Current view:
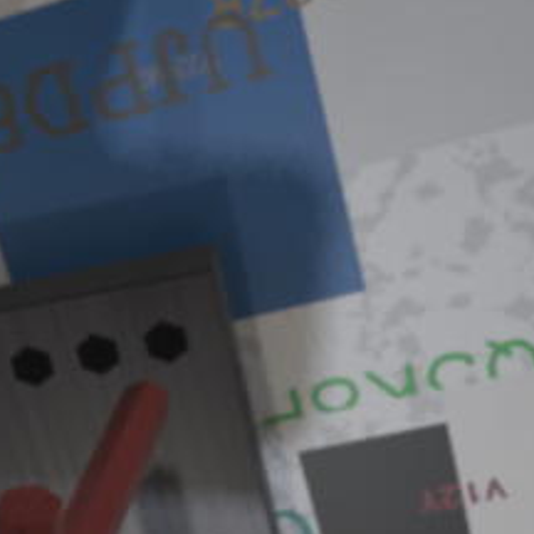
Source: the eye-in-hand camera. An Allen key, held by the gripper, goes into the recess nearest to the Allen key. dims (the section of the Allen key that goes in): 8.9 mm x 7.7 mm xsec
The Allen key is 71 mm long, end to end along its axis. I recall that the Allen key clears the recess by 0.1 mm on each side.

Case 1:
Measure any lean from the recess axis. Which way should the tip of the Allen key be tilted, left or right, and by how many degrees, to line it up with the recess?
Left, 8 degrees
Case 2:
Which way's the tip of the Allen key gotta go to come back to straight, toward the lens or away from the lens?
Away
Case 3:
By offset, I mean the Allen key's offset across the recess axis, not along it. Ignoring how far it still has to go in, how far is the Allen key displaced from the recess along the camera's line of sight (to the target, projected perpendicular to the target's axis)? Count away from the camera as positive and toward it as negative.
+1.4 mm
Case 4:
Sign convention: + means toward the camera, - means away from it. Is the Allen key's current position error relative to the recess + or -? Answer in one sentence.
The error is -.
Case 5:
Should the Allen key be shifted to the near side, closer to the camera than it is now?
Yes
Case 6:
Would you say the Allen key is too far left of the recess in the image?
Yes
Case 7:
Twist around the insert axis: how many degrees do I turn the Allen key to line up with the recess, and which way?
14°, counterclockwise
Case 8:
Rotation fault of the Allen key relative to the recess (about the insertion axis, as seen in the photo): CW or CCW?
CW
